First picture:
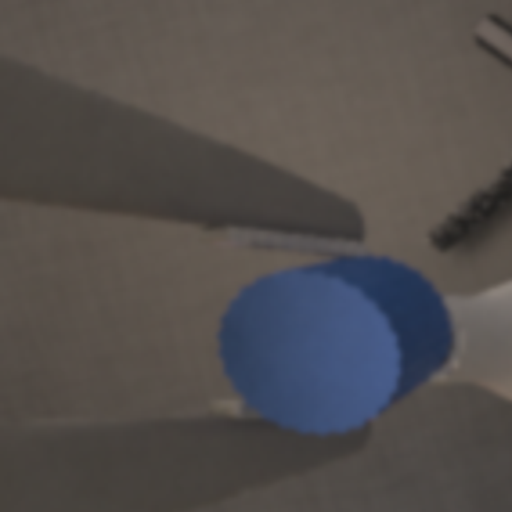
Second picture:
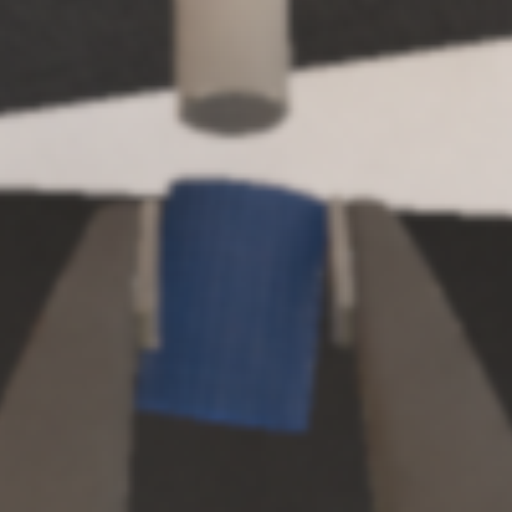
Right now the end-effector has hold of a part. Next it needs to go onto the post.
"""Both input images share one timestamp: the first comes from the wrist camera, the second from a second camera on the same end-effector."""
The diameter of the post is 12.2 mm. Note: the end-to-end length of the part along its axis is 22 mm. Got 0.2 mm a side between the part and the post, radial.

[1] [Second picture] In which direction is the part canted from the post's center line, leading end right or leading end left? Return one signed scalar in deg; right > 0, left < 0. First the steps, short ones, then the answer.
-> Leading end at (249, 195)
20 mm back along its center line: (222, 399)
If it were straight, that would be at (254, 394)
The difference has a component of 32.5 px left
At about 10.42 px/mm, that's 32.5 / 10.42 = 3.1 mm
Its tail end leans asin(3.1 / 20) = 9° that way, so its leading end points right
Answer: +9
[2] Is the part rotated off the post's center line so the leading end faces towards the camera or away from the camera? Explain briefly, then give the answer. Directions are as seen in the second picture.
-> If it were straight, the part would be seen about 68° from end-on
It's seen about 80° from end-on
Its tail end leans 80 - 68 = 12° away from the camera, so its leading end points towards the camera
Answer: Towards
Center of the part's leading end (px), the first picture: (378, 324)
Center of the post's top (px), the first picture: (416, 338)
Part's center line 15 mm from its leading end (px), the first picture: (334, 343)
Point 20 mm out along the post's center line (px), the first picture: (324, 334)
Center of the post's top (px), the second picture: (233, 114)
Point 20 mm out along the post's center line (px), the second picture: (237, 300)
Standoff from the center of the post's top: 9.1 mm
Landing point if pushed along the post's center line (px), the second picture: (246, 114)
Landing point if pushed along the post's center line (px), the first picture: (416, 327)
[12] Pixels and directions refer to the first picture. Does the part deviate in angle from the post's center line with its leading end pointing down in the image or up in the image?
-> Up
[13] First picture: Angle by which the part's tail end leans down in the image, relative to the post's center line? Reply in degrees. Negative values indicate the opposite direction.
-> +9
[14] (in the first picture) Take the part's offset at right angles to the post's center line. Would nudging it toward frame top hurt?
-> Yes
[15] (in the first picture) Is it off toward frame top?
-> Yes
